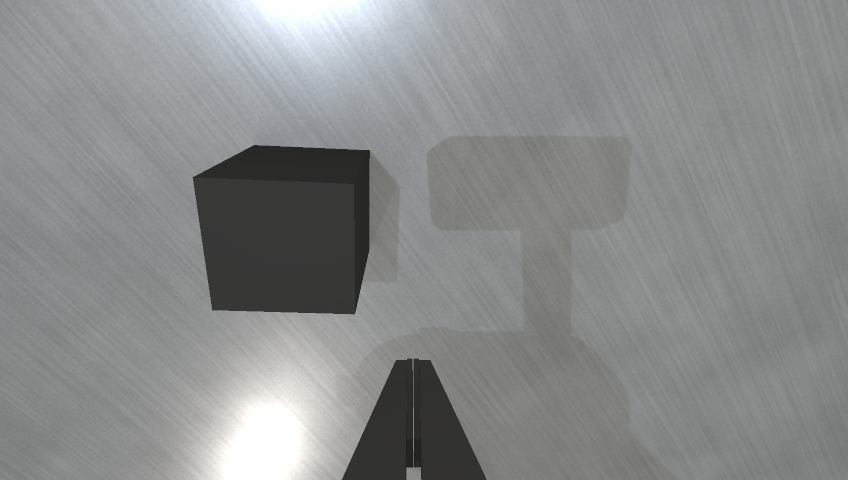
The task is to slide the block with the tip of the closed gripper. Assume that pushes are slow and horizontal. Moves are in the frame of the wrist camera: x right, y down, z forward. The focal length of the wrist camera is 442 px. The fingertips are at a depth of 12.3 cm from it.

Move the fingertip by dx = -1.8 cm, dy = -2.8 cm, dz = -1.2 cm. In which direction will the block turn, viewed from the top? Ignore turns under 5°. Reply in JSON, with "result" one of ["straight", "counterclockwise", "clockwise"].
{"result": "counterclockwise"}
